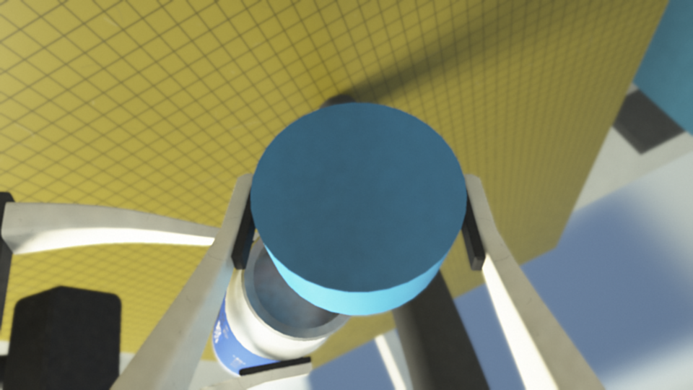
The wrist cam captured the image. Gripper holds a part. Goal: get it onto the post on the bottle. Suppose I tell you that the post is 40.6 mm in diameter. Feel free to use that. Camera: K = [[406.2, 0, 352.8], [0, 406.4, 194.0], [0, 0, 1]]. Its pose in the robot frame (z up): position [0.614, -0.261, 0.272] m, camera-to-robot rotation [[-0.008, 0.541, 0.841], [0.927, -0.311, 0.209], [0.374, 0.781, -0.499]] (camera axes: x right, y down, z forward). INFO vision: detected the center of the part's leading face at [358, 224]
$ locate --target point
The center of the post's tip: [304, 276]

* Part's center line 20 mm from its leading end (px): [358, 185]

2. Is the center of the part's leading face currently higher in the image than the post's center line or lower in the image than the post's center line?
Higher

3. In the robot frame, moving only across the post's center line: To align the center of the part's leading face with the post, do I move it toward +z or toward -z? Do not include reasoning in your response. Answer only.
+z

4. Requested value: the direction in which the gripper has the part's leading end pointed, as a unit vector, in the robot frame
[1.00, 0.05, -0.07]

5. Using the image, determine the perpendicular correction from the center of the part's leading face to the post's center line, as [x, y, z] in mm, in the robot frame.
[-1.1, -4.4, 1.1]

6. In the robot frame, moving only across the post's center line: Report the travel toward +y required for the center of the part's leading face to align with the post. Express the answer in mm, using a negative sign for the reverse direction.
-4.4

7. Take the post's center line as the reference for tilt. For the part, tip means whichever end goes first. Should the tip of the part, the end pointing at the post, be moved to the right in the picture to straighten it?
No

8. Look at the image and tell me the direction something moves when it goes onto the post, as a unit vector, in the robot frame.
[0.94, -0.29, -0.19]
